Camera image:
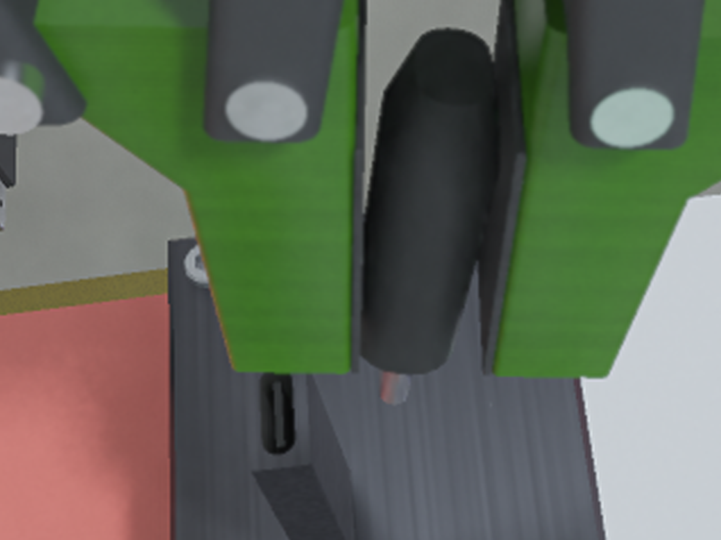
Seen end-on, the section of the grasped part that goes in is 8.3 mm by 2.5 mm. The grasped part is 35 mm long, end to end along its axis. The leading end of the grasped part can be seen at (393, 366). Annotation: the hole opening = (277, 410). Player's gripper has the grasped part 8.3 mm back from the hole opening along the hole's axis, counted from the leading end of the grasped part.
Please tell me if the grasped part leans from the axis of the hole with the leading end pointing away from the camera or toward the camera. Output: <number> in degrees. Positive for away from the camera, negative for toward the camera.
-4
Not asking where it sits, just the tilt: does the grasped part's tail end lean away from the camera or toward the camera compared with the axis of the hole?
Away
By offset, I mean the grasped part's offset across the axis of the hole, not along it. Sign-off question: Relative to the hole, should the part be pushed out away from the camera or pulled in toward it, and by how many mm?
Out away from the camera, 4.0 mm
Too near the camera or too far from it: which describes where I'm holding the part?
Too near the camera.
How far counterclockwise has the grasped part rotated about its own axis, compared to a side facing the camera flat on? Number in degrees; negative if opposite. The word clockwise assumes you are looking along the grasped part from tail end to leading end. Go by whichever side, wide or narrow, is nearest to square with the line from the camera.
+9
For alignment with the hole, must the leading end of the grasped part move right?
No
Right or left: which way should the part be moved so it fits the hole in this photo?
left
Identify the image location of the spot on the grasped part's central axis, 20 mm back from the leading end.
(423, 215)
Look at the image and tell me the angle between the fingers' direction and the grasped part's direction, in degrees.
5°
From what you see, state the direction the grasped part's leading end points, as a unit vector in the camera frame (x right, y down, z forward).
[-0.10, 0.58, 0.81]
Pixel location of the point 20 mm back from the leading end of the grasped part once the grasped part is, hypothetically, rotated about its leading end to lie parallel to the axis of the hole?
(361, 250)
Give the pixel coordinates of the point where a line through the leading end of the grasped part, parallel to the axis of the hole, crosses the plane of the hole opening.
(403, 405)
